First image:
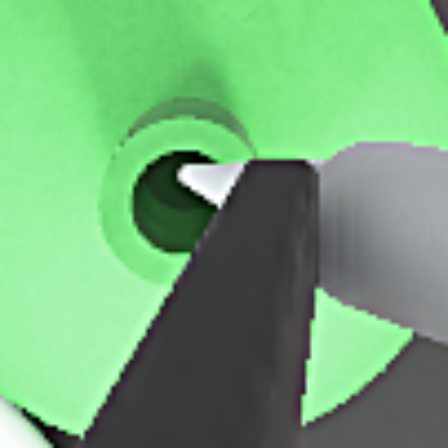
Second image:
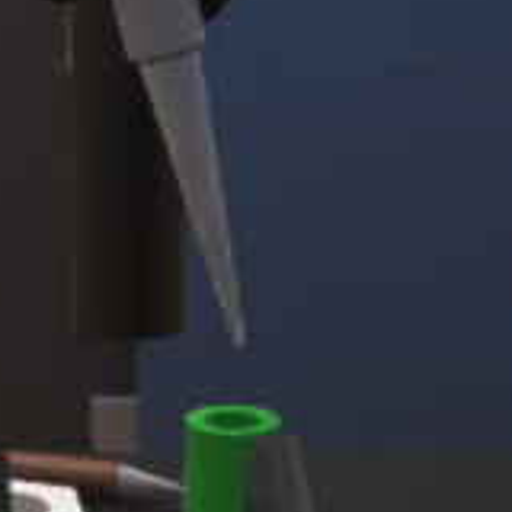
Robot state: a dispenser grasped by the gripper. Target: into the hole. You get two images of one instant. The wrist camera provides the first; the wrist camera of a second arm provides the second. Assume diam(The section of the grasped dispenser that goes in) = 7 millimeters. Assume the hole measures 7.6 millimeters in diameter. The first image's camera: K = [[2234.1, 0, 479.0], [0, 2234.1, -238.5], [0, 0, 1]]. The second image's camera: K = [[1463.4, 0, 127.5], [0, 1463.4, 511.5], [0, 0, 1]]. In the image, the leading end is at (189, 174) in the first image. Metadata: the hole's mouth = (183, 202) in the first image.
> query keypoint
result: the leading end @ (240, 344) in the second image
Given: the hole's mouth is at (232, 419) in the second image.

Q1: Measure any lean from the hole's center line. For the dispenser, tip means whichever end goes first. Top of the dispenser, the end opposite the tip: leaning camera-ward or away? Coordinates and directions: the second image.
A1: Camera-ward
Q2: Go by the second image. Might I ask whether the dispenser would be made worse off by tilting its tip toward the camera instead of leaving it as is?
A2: No
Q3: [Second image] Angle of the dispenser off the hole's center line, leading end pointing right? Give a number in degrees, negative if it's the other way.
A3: 15
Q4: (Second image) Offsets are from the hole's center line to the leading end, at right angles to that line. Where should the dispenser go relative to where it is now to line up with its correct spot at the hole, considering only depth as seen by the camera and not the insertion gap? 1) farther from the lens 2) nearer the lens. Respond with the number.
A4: 1
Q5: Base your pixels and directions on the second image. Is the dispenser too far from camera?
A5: No
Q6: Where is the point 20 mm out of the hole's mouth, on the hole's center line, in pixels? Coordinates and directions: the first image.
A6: (180, 229)
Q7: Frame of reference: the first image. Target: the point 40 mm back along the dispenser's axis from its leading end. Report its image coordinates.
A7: (396, 230)
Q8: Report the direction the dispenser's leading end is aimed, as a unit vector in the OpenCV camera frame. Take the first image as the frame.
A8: [-0.39, 0.10, 0.92]
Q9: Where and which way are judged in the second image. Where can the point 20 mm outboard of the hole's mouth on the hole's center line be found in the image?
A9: (236, 266)
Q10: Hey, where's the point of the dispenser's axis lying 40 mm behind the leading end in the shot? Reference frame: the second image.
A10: (160, 21)
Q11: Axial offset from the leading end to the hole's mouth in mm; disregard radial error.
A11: 10.8 mm
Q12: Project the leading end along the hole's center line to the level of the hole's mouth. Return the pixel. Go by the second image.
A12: (238, 426)
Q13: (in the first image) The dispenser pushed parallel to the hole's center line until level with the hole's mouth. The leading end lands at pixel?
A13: (190, 163)
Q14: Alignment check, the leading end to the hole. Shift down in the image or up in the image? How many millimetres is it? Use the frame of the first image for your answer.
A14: down, 2.8 mm
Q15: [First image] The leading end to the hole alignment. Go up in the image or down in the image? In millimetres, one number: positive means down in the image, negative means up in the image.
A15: 2.8
